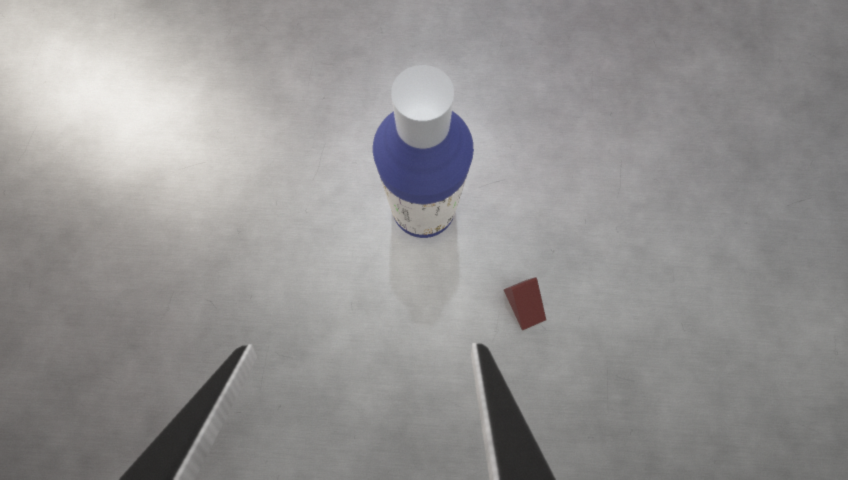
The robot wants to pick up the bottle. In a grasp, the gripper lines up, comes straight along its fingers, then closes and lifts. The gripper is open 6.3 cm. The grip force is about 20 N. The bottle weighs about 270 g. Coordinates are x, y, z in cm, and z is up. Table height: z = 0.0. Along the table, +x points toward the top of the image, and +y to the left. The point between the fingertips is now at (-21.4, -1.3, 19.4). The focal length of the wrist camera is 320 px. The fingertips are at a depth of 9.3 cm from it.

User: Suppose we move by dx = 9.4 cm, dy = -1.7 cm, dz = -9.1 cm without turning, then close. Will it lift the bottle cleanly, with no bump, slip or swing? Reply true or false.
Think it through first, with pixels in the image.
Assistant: Open fingertips: (373, 174) and (473, 174)
Their height above the table: 10.3 cm
Way in: clear.
The fingers overlap it by 2.4 cm from their tips.
Width at the pads: 5.6 cm
Once gripped, the pads press on it about 20° from head-on.
Weight: about 270 g
Center of mass: (423, 178)
The pads can hold that.
Answer: true

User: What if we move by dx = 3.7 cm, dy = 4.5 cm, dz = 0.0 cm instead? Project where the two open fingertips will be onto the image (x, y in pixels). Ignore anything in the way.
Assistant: (124, 225) and (323, 224)
